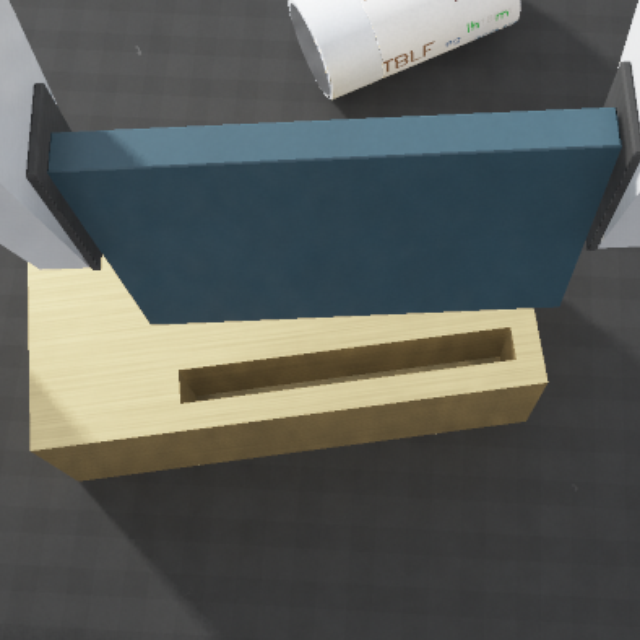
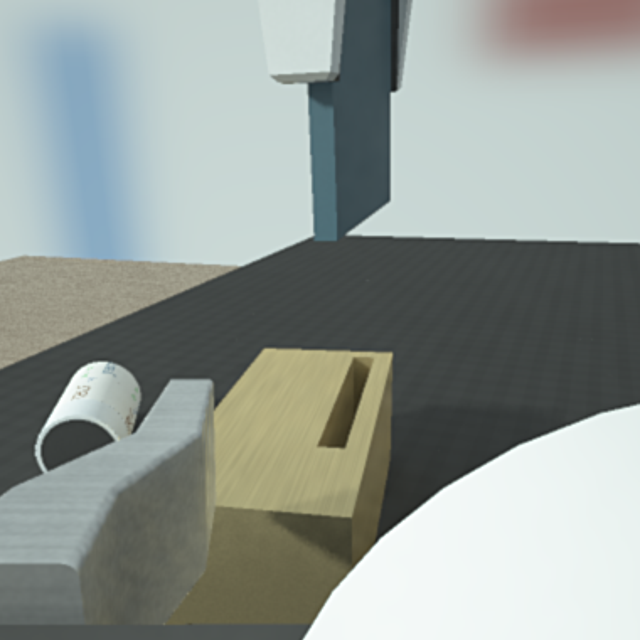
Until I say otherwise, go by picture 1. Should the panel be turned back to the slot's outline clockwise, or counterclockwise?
counterclockwise
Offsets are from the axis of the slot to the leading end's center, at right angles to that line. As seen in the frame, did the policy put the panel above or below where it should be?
Below
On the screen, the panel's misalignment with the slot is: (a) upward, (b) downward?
(b) downward
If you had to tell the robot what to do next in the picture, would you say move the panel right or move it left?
I'd say move it left.
